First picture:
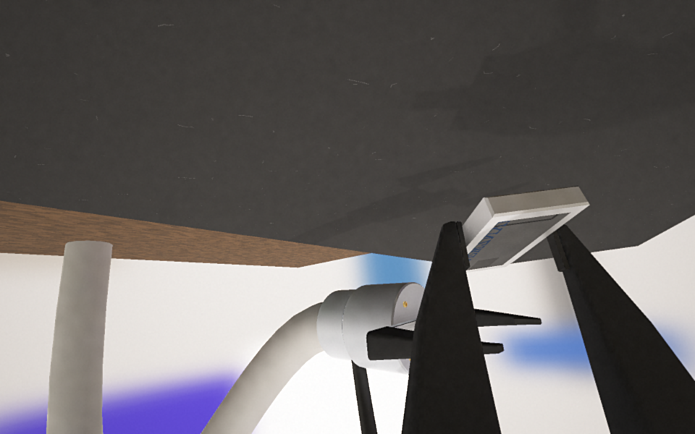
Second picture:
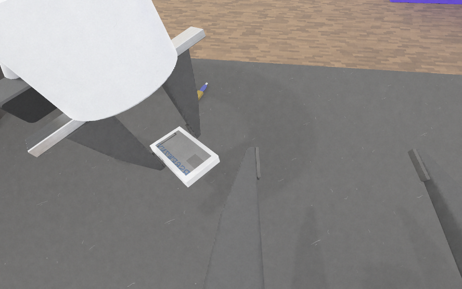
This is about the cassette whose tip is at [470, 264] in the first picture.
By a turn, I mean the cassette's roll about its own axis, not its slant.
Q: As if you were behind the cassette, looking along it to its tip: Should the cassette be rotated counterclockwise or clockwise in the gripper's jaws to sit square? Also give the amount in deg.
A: clockwise, 9°
